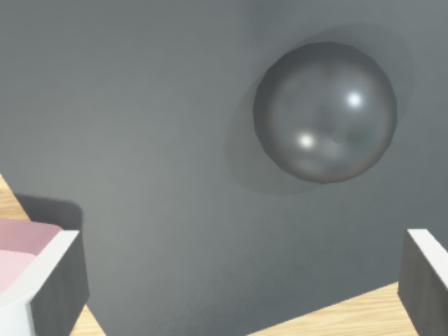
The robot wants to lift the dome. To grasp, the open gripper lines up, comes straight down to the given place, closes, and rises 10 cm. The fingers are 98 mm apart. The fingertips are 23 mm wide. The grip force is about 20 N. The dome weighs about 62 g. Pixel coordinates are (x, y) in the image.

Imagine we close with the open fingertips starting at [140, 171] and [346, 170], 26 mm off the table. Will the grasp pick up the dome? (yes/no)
no
